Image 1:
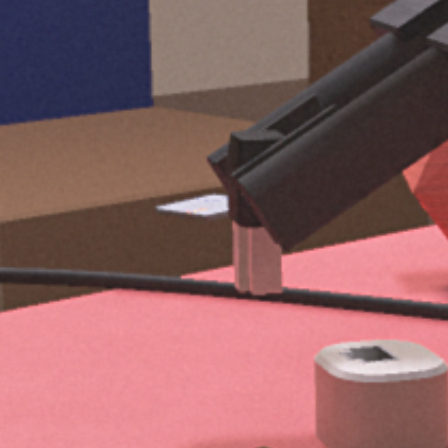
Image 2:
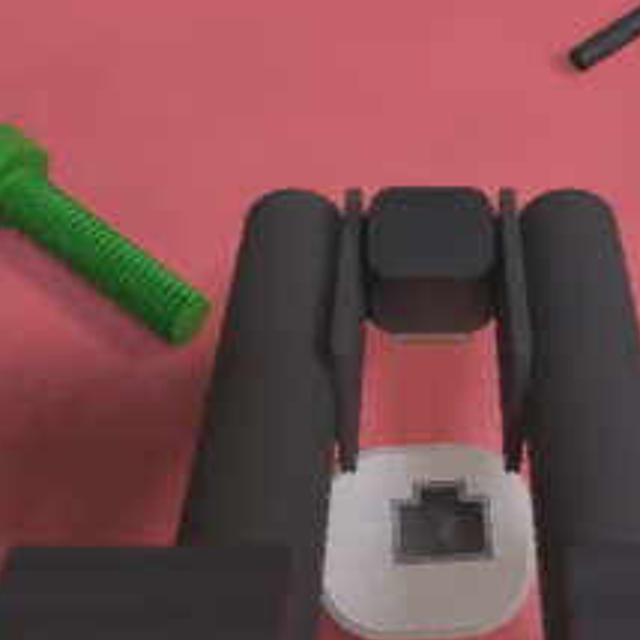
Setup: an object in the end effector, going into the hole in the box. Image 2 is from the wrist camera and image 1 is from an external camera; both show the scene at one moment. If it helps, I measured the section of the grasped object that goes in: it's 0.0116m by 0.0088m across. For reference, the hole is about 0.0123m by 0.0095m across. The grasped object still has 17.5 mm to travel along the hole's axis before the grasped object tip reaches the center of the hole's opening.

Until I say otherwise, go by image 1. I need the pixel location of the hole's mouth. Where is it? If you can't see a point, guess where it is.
(372, 354)

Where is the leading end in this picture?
(261, 287)

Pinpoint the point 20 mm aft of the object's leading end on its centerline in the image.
(259, 198)

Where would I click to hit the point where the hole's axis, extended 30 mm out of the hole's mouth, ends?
(371, 224)

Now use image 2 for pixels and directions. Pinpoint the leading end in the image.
(430, 321)

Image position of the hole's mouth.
(441, 529)

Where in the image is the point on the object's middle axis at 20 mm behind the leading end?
(430, 273)

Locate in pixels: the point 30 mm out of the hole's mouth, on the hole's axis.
(444, 501)

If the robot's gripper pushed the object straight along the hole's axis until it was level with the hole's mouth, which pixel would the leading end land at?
(430, 355)

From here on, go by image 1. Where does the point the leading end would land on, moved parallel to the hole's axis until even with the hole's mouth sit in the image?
(263, 364)

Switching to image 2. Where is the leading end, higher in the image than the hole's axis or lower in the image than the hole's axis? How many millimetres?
26 mm higher

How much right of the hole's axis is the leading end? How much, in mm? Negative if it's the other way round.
-2
